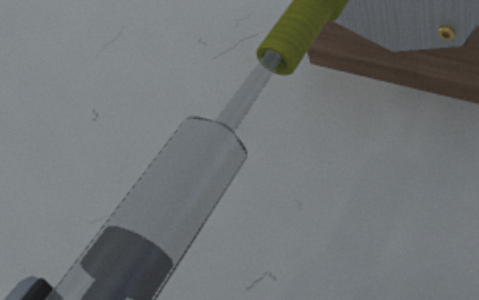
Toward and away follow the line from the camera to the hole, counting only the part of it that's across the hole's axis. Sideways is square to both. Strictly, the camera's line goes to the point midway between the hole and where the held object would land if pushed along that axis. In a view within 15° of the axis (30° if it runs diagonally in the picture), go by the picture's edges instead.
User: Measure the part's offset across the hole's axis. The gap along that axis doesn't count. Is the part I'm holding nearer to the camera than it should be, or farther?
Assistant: It's nearer than it should be.
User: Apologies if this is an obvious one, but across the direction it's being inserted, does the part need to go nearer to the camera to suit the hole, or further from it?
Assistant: further
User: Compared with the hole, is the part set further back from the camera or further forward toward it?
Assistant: Further forward
